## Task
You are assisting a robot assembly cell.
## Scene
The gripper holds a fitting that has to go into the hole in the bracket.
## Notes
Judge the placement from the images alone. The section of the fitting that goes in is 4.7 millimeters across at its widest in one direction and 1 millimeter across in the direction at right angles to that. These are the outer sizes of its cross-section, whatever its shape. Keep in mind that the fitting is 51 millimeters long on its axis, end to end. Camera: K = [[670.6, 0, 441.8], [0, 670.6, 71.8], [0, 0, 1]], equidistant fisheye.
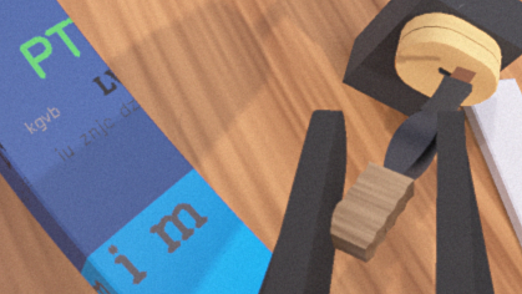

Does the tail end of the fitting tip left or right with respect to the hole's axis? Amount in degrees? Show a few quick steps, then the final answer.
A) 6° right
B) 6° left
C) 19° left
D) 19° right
Tip at (466, 70)
50 mm back along its center line: (348, 240)
If it were straight, that would be at (436, 282)
The difference has a component of 93.3 px left
At about 5.71 px/mm, that's 93.3 / 5.71 = 16.3 mm
Its tail end leans asin(16.3 / 50) = 19° that way, so its tip points right
=> C
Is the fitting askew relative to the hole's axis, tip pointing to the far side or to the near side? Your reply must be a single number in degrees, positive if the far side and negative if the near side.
6
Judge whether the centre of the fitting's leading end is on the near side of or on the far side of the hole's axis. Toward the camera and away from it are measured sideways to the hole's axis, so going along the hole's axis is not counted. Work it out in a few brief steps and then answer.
Tip at (466, 70), hole at (447, 74)
Gap along the axis ≈ 4.4 mm
Pushed straight in, it lands at (468, 56)
Its miss has a component of 20.9 px to the near side
Scale that way ≈ 2.89 px/mm
Offset = 20.9 / 2.89 = 7.2 mm
=> near side
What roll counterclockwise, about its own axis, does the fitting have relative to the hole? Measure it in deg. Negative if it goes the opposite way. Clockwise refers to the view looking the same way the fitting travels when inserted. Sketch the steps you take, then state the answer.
Across its tip, its midline runs from (457, 67) to (476, 74)
Matched to the hole, that would run from (459, 63) to (474, 77)
So it's rolled about 35° counterclockwise
=> 35
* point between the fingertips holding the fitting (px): (391, 126)
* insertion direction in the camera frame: [0.13, -0.75, 0.65]
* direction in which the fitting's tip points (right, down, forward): [0.43, -0.59, 0.68]
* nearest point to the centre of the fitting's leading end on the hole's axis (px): (445, 88)
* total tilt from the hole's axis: 20°
